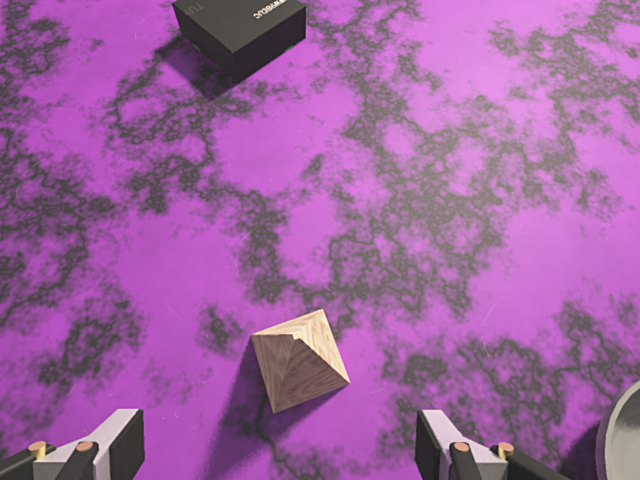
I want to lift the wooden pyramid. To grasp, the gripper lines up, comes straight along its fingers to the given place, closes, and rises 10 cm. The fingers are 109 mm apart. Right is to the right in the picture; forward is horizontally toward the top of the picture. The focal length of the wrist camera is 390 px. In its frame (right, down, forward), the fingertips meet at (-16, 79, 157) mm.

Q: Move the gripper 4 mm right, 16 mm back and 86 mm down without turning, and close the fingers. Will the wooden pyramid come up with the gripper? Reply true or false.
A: false
